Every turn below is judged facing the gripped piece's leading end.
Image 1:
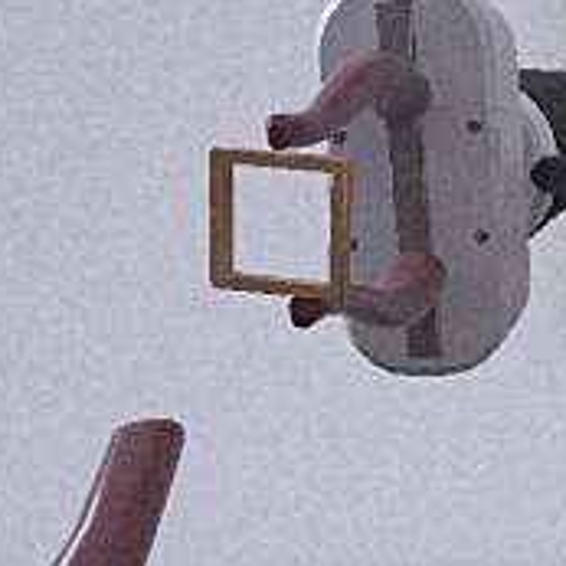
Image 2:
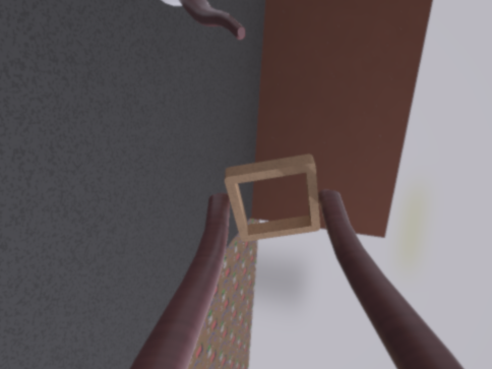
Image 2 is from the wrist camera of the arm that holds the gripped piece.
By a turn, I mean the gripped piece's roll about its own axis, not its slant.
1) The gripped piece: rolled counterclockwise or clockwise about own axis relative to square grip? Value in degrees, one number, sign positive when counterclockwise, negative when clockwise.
-8.7
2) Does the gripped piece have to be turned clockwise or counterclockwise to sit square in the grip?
counterclockwise
